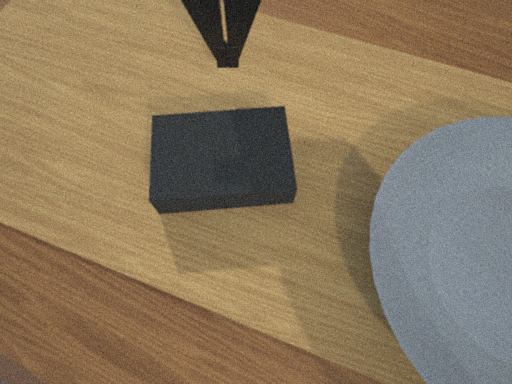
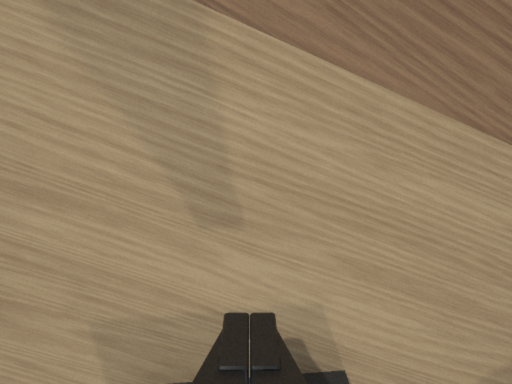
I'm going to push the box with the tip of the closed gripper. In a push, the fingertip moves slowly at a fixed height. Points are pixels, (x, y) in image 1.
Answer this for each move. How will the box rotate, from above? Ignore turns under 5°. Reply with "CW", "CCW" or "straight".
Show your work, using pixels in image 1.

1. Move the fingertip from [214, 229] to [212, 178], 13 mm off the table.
Center of mass: [222, 159]
Looking along the push, its line passes 7 mm left of the center of mass.
Pushing on the left turns it clockwise.
Answer: CW
